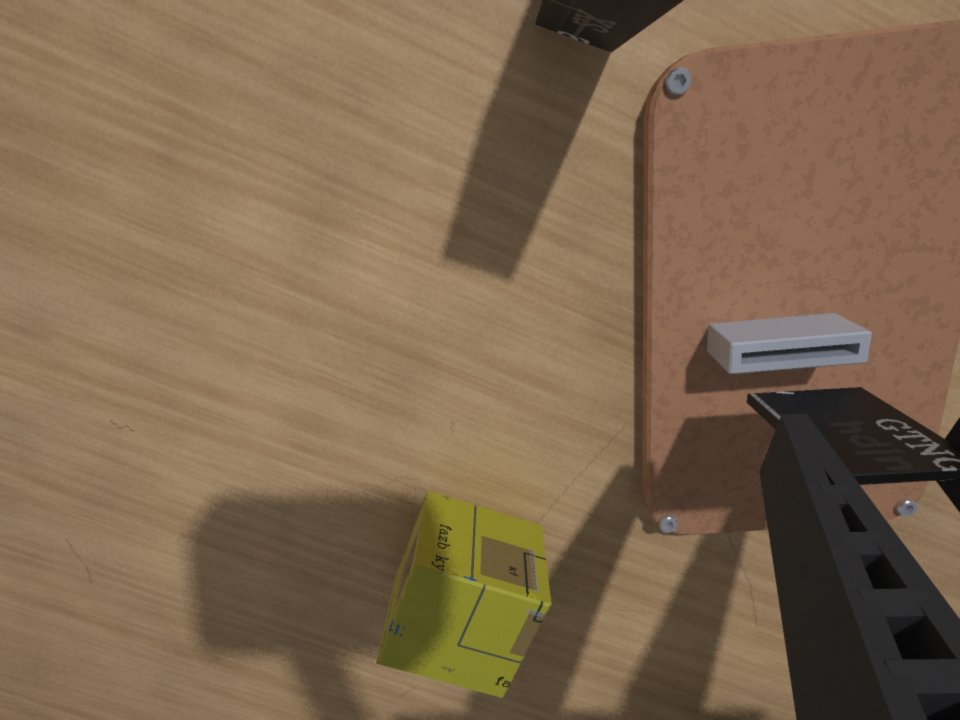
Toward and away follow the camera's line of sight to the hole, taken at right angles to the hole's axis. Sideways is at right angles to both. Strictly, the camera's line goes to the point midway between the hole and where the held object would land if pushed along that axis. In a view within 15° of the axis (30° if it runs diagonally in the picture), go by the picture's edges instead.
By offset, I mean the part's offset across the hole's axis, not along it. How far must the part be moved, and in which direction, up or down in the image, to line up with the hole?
6 mm up
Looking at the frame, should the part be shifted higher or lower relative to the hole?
Higher
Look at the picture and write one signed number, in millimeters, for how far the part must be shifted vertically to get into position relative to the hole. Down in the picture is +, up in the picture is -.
-6 mm
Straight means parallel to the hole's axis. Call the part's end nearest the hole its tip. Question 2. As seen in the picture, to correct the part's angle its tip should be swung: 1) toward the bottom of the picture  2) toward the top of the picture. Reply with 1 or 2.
2
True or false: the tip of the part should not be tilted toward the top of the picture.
False
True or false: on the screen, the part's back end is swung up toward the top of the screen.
True
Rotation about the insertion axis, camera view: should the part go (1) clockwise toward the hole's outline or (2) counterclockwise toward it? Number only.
2
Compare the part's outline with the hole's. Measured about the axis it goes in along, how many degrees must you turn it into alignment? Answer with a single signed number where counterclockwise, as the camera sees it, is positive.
+3 degrees
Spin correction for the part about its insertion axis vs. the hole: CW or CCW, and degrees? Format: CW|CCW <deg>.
CCW 3
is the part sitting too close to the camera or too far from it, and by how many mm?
too far from the camera, 5 mm
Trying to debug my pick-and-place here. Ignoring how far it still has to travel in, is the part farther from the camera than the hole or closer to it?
Farther
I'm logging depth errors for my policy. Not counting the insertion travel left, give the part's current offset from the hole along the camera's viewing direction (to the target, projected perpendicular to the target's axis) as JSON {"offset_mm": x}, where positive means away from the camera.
{"offset_mm": 5}
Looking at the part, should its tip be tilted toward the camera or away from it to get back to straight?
away
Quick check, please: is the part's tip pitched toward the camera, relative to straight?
Yes
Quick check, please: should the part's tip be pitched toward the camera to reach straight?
No
